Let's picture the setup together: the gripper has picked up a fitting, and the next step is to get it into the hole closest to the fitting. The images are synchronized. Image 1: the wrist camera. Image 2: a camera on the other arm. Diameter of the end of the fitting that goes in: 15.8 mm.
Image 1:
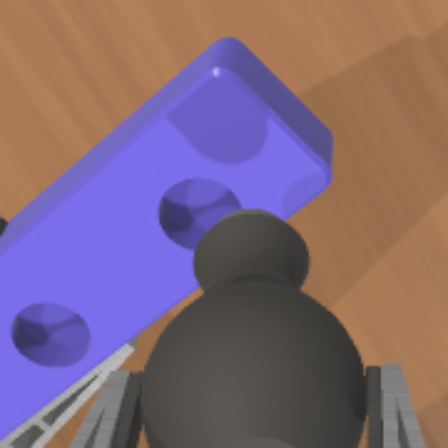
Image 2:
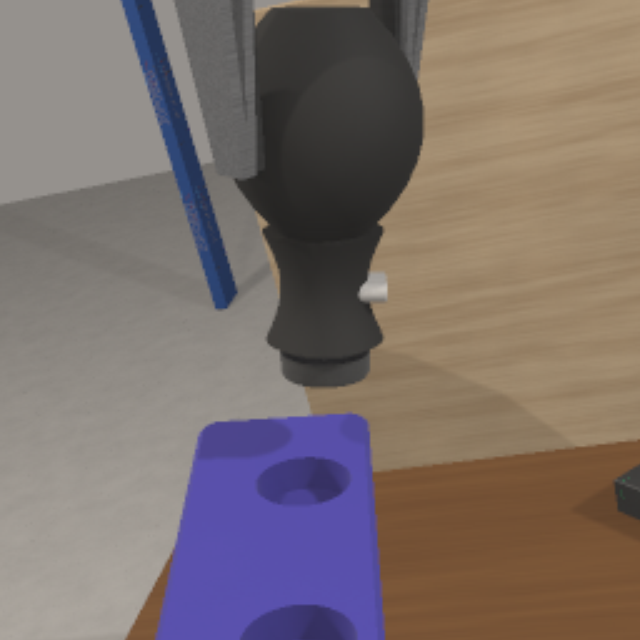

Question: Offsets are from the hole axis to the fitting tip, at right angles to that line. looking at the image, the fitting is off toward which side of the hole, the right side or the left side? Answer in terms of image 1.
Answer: the right side
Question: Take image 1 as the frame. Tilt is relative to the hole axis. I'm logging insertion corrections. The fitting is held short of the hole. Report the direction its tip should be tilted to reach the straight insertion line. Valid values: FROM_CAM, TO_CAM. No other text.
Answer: TO_CAM
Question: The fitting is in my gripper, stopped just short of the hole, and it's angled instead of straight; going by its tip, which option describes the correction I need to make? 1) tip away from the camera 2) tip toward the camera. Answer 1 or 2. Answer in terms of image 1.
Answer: 2
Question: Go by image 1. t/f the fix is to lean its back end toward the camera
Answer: false
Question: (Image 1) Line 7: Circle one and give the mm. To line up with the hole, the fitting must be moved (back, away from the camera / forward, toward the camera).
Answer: Back, away from the camera, 5.7 mm
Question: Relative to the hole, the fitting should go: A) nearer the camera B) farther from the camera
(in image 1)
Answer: B
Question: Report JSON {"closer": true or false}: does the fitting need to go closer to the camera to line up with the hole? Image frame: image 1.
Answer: {"closer": false}
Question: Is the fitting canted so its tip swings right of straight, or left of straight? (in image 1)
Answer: Left
